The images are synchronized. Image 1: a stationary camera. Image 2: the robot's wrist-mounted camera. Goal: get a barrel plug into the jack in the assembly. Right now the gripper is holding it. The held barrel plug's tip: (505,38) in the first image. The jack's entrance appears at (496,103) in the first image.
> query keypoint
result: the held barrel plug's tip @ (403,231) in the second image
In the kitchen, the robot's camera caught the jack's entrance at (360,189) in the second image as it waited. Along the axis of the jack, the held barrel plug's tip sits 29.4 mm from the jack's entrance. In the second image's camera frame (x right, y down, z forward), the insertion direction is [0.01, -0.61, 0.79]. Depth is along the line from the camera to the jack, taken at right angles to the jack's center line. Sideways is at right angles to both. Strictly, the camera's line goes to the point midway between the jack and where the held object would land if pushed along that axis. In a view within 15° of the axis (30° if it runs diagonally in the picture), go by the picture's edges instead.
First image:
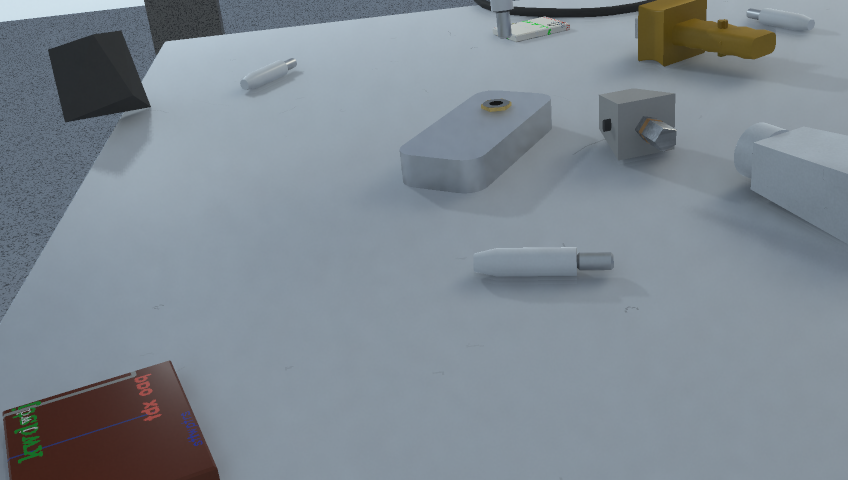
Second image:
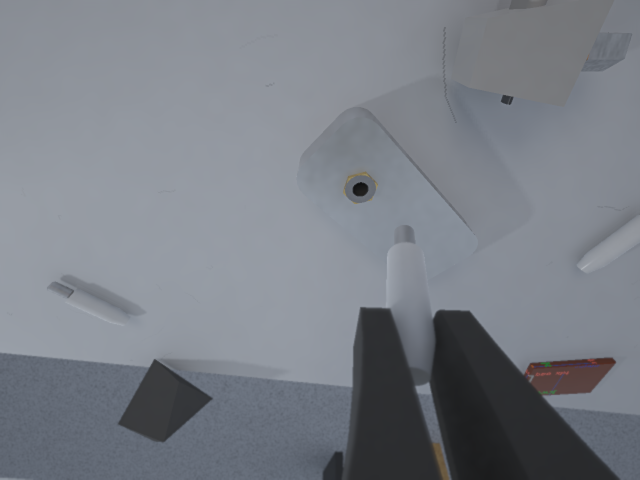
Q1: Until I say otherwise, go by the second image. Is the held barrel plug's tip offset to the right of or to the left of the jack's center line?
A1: right

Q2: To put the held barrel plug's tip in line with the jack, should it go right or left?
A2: left

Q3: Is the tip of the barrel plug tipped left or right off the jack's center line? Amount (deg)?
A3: right, 10 deg

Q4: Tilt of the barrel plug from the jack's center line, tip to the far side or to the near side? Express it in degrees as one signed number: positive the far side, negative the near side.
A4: 4

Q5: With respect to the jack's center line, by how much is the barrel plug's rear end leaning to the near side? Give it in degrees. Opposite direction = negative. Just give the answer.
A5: 4

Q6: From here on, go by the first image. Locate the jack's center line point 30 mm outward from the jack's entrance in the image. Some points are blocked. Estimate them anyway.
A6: (491,32)

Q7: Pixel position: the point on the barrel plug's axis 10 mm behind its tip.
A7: (502,12)

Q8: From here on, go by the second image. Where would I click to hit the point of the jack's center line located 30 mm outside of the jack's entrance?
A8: (370,239)

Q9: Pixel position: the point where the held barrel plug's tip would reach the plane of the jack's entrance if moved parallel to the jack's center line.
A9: (386,183)

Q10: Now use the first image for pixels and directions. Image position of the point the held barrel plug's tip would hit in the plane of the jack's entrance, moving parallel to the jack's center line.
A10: (509,108)

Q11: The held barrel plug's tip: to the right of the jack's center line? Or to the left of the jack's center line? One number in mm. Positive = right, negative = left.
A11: 5.3

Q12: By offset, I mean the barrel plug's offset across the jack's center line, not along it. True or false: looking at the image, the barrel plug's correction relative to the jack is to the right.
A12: False
